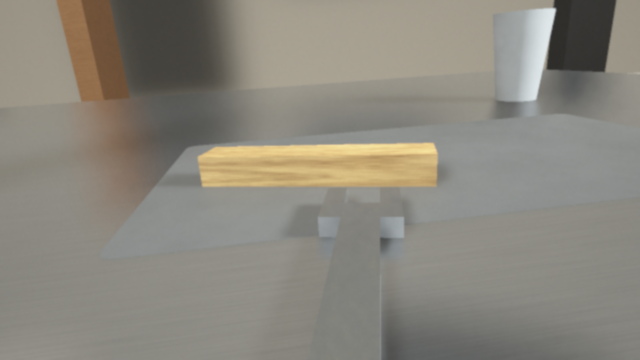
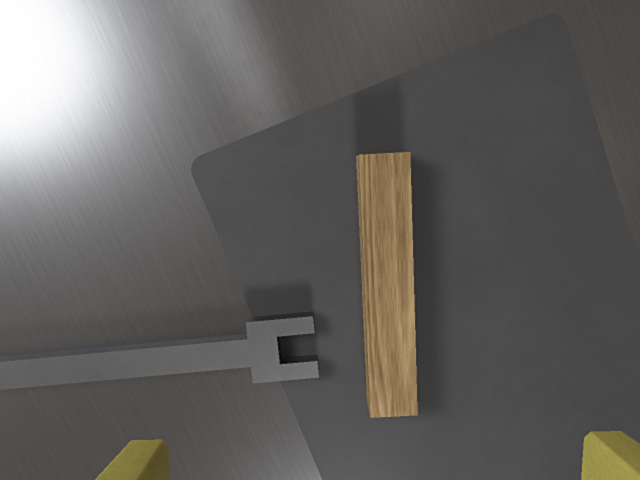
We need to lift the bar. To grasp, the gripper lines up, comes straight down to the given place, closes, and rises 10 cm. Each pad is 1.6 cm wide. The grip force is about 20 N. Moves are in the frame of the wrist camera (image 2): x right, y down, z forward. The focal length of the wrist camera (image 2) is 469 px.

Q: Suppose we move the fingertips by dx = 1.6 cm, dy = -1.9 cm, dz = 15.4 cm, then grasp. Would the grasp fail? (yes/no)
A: no

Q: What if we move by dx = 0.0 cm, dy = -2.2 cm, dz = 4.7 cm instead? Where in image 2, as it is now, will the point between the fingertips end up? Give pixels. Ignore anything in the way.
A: (356, 311)

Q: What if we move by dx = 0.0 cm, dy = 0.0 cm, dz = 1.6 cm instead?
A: (367, 437)

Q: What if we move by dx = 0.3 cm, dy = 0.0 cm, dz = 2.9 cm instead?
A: (372, 414)
